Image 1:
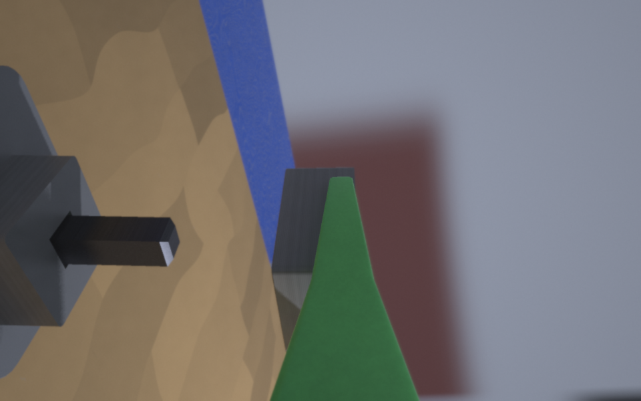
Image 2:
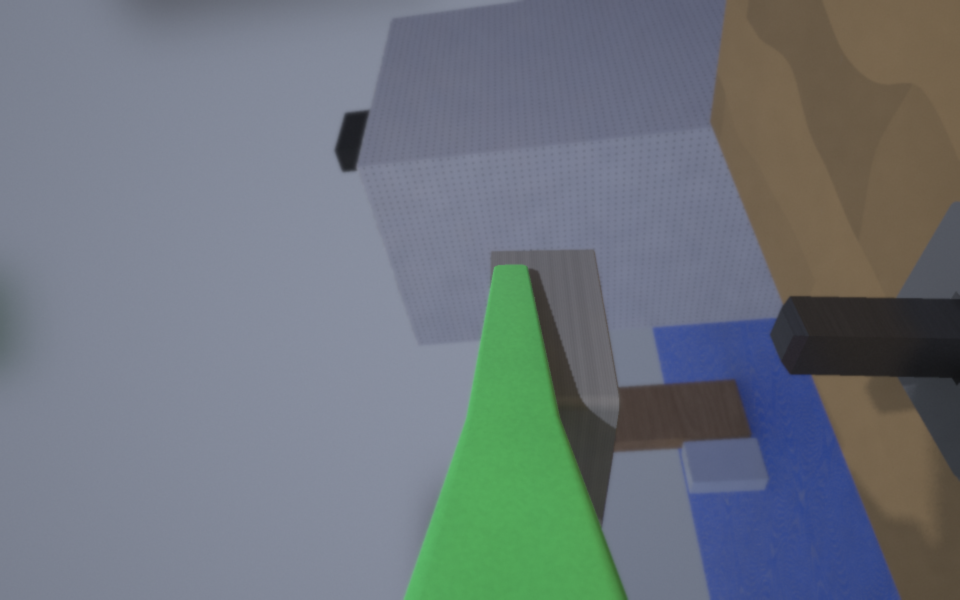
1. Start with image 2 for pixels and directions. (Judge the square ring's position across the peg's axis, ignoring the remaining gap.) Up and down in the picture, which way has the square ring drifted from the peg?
Down

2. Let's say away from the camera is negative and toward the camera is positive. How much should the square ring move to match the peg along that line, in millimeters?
-5 mm

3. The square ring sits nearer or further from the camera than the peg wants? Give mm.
Nearer, 5 mm.

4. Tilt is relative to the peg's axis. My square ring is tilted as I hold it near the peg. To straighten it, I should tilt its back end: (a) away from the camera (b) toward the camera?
b

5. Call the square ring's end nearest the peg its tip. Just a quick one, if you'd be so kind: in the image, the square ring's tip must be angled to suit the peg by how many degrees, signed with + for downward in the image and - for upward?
+2°

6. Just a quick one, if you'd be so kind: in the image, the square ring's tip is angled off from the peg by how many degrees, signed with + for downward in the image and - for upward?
-2°

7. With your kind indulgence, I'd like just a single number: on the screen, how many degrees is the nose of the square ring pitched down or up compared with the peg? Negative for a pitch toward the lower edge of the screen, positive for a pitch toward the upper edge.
+2°
